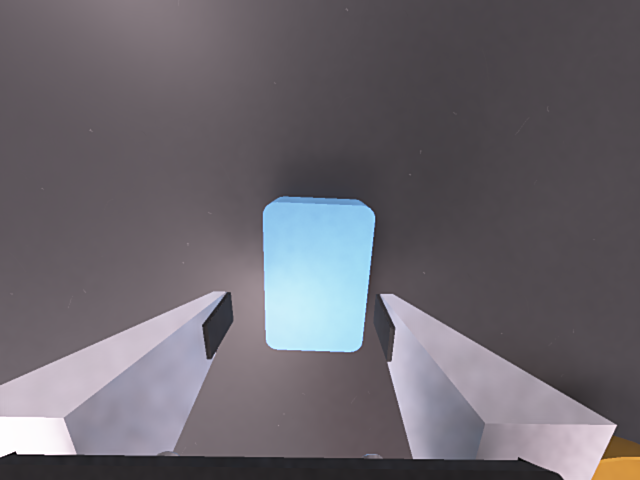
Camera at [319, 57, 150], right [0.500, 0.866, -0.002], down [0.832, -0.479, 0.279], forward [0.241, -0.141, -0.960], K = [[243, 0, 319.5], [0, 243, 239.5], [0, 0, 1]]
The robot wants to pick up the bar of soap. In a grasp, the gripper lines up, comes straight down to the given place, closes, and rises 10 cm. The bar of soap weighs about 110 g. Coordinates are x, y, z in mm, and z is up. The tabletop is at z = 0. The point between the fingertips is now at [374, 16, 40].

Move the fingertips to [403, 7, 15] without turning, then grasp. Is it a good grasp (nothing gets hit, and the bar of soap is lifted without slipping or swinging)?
Yes.
